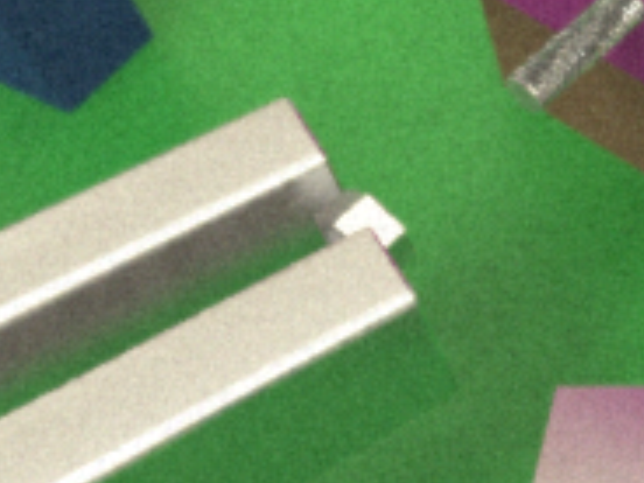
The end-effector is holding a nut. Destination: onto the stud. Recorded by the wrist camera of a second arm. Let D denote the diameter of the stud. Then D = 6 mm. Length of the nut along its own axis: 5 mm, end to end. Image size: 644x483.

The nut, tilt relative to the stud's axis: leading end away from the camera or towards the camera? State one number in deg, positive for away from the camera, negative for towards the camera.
-0.3
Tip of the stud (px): [522, 96]
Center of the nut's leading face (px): [382, 221]
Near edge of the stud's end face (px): [529, 90]
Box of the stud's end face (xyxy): [505, 77, 540, 114]
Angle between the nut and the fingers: 17.3 deg
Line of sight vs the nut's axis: 75.9 deg
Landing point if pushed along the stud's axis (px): [522, 96]
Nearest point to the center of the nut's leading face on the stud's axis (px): [382, 221]
